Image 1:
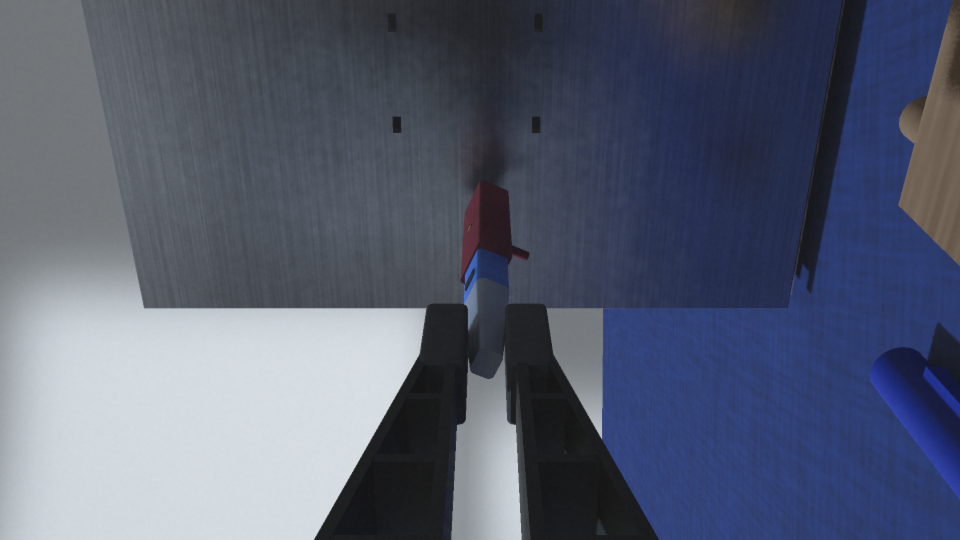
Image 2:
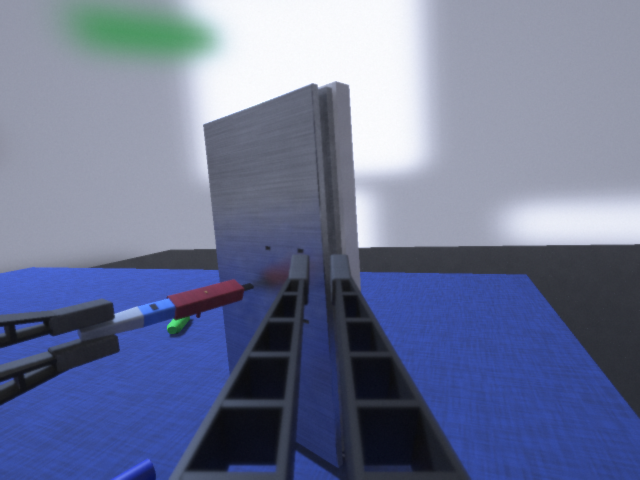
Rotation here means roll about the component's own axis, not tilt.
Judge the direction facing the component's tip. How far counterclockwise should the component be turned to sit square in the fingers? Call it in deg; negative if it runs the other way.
-24
